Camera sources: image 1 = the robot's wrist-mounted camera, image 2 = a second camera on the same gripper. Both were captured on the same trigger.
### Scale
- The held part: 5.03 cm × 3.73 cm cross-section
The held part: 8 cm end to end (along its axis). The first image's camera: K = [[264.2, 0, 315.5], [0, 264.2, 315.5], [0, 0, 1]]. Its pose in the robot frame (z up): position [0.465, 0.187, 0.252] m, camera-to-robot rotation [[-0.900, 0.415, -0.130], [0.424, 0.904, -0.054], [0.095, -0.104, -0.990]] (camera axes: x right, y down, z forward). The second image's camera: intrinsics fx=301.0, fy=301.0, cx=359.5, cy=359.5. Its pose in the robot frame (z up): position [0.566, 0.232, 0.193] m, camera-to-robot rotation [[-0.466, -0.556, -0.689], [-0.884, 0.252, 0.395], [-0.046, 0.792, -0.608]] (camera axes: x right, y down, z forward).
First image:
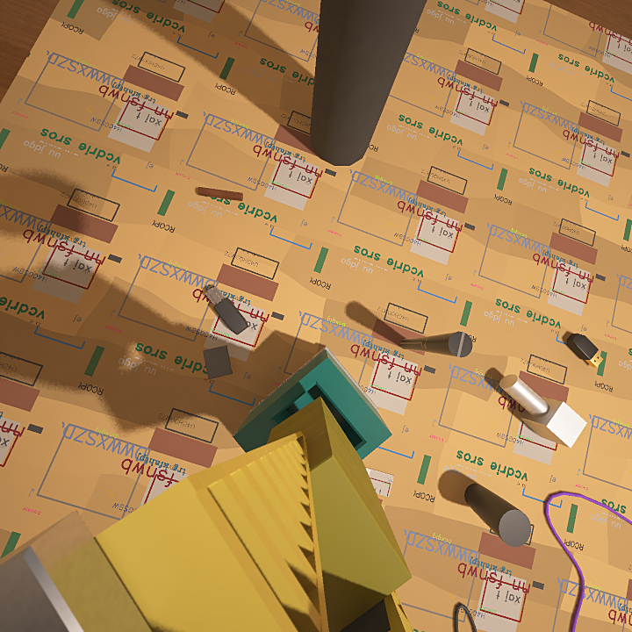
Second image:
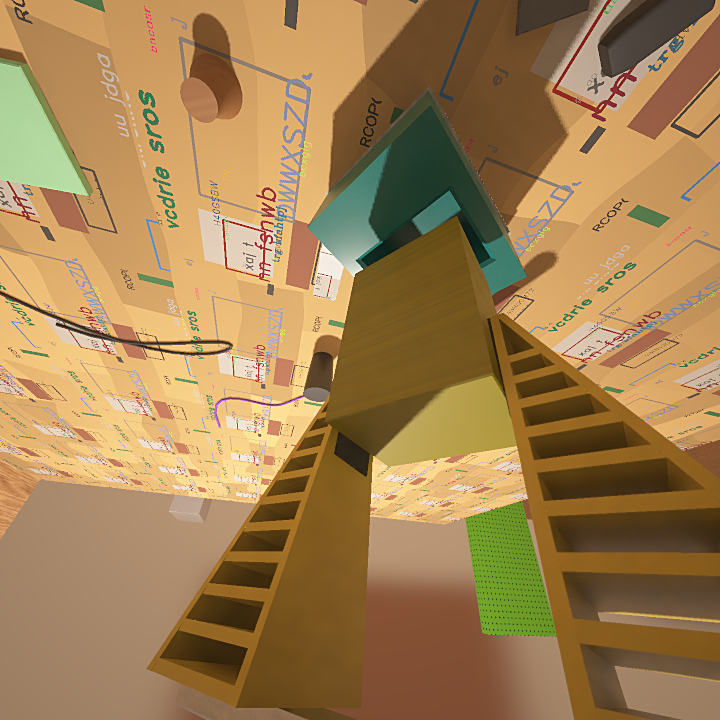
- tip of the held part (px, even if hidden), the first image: [317, 445]
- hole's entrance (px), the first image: [318, 430]
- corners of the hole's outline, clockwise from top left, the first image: [273, 420], [315, 384], [363, 441], [320, 477]
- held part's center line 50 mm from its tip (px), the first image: [322, 493]
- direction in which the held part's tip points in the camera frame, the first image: [-0.04, 0.05, 1.00]
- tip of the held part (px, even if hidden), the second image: [420, 278]
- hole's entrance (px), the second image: [423, 260]
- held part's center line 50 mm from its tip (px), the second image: [424, 357]
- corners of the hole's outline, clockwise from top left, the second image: [360, 260], [449, 191], [491, 259], [404, 310]
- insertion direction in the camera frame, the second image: [0.14, -0.72, 0.68]
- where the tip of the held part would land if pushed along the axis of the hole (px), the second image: [420, 259]
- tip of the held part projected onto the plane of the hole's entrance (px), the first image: [317, 432]

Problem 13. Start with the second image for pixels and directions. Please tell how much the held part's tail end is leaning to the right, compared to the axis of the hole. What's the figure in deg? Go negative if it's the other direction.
1.6

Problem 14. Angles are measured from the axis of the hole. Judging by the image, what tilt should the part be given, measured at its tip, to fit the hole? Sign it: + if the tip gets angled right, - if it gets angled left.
1.6°

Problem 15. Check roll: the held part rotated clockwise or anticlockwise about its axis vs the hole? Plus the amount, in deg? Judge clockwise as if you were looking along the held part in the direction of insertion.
clockwise, 6.7 degrees

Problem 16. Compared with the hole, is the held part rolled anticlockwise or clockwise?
clockwise

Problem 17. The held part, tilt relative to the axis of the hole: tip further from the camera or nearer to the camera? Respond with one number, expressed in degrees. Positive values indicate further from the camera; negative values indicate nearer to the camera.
-3.0

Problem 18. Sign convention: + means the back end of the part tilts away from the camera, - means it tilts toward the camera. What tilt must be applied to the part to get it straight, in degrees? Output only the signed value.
-3.0

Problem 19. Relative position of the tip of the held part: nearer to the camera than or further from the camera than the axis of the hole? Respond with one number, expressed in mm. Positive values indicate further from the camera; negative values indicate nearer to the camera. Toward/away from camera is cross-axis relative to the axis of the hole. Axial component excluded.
-0.5

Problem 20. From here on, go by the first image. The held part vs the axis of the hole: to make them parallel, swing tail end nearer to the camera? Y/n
no

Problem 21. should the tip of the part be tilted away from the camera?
no

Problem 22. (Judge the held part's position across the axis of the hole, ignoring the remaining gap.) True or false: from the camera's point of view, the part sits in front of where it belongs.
False

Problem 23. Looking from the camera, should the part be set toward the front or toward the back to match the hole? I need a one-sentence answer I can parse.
It should be set toward the front.
